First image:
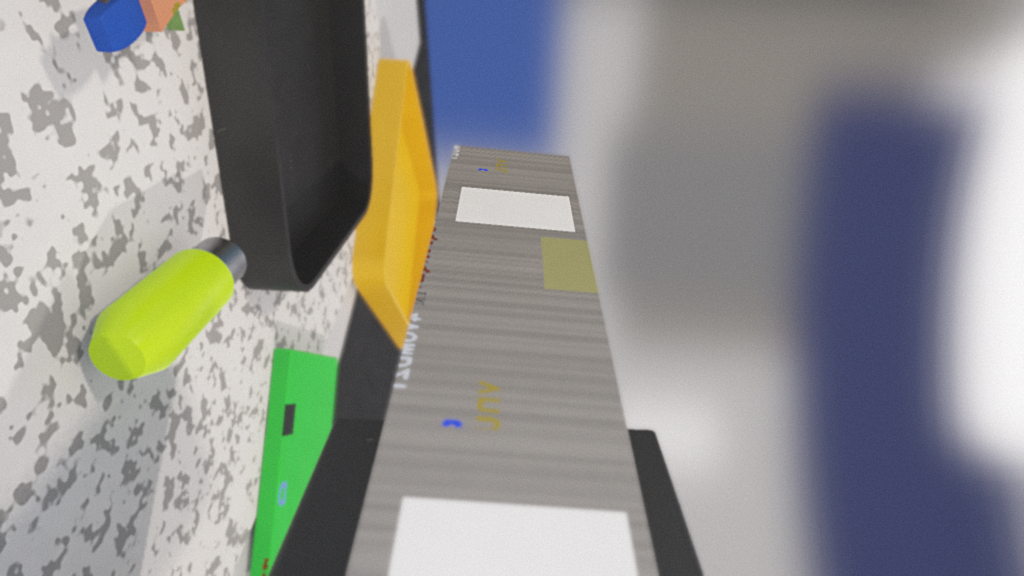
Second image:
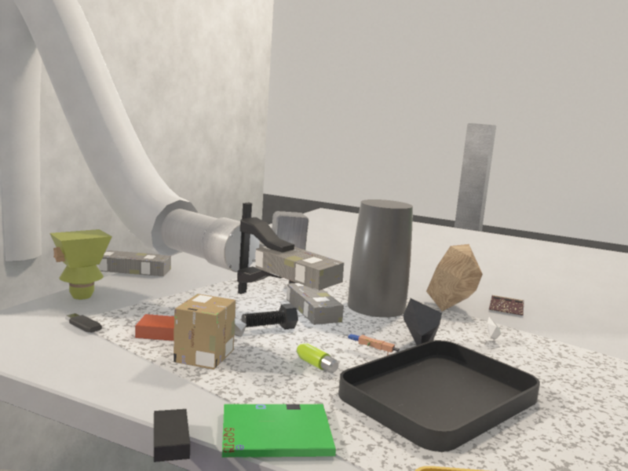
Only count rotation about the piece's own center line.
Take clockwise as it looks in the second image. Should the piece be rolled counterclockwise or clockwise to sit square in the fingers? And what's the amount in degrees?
Clockwise, 3 degrees

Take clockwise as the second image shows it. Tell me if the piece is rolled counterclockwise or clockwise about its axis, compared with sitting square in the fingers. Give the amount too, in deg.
Counterclockwise, 3 degrees

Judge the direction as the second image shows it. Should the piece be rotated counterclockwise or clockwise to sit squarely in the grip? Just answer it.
Clockwise

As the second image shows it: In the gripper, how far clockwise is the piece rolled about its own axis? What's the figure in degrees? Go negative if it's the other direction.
-3

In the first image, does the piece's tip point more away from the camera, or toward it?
Away
